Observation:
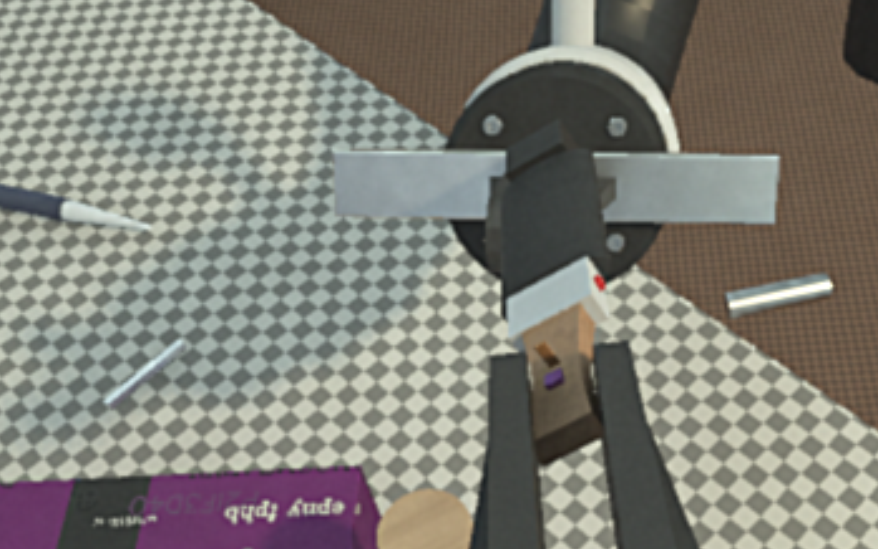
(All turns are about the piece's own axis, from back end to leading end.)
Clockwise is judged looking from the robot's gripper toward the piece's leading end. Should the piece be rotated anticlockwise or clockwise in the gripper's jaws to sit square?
Clockwise
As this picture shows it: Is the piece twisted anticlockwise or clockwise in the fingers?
Anticlockwise
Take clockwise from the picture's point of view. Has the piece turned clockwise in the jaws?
No
